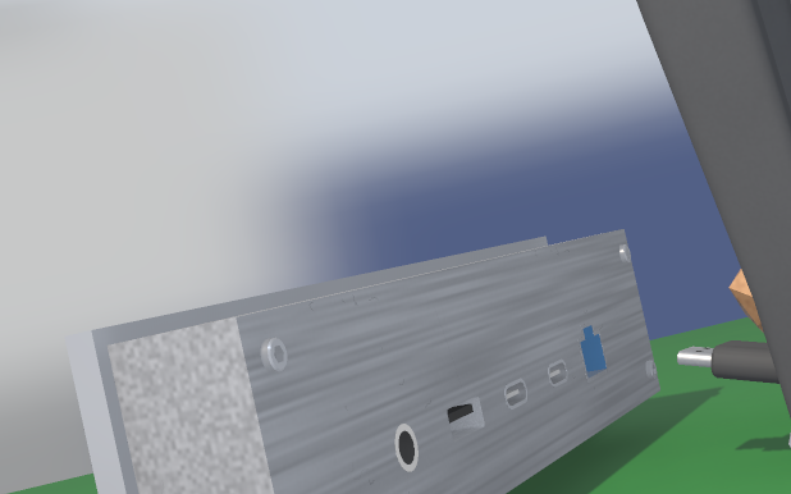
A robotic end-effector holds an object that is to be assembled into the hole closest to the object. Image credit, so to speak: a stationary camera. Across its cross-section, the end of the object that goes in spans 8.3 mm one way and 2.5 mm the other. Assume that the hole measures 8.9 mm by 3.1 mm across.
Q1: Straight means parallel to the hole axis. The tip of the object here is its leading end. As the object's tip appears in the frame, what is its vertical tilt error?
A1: Tip tilted up
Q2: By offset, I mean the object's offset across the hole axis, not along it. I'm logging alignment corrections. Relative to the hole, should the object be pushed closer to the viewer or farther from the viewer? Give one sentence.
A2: It should be pushed closer to the viewer.
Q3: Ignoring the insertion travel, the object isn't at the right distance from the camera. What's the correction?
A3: Bring it closer to the camera.
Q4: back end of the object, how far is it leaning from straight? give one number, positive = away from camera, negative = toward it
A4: -7°
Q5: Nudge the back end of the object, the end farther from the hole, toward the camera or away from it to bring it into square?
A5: Away from it
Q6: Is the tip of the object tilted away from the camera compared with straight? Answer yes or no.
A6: yes
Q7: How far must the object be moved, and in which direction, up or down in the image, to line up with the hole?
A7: 0.8 mm up
